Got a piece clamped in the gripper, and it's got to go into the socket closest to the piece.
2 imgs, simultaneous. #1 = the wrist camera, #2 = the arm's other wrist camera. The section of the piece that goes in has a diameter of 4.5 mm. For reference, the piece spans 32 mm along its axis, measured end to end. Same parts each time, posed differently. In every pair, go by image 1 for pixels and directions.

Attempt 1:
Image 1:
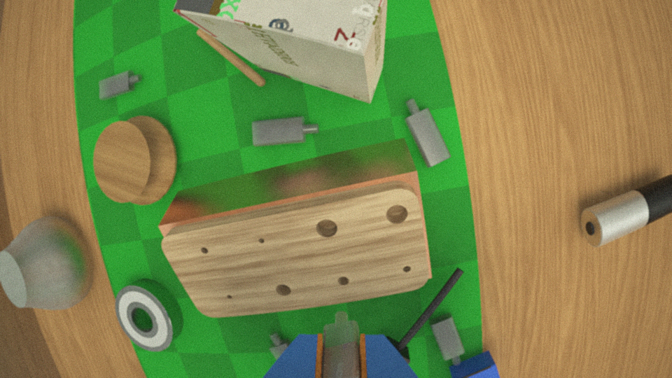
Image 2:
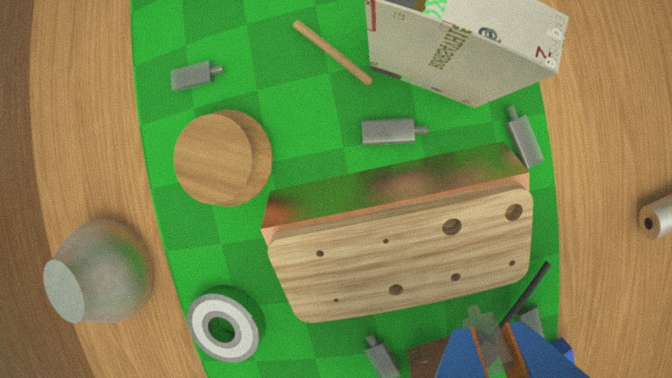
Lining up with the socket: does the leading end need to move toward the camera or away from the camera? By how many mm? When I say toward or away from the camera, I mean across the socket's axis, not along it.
5.5 mm away
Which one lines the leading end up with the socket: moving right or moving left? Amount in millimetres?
0.4 mm right
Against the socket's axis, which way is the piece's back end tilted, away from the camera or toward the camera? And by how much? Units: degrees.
2° toward
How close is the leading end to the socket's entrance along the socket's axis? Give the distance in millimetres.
26.2 mm

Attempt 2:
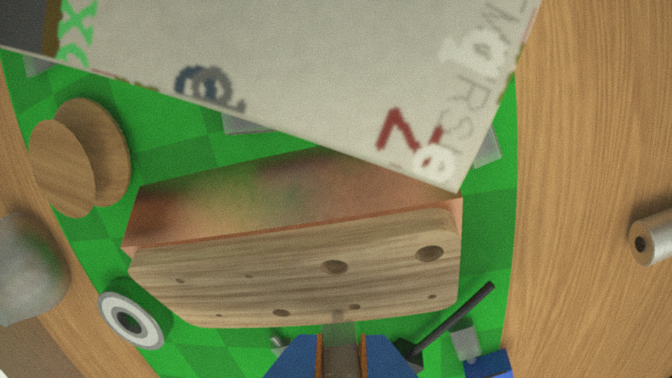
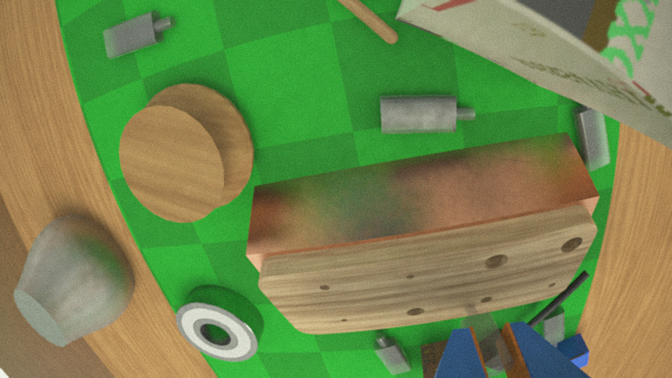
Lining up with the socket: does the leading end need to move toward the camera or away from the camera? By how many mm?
4.3 mm toward
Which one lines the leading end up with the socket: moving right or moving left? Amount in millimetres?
6.0 mm right
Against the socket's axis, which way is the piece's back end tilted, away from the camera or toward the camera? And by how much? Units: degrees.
19° toward
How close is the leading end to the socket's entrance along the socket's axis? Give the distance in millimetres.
0.8 mm

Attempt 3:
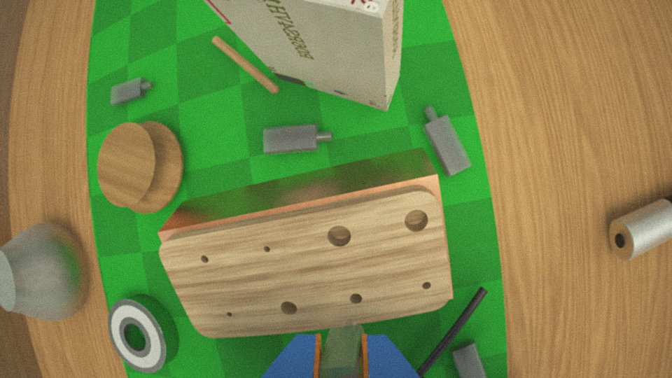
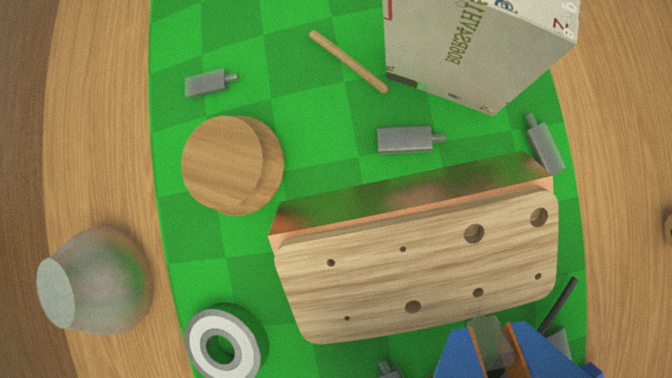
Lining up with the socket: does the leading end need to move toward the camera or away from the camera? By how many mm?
4.3 mm toward
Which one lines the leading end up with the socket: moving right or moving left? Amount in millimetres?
2.0 mm right
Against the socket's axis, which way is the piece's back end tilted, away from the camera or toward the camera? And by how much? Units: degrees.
8° toward
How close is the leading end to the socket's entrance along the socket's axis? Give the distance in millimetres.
10.4 mm
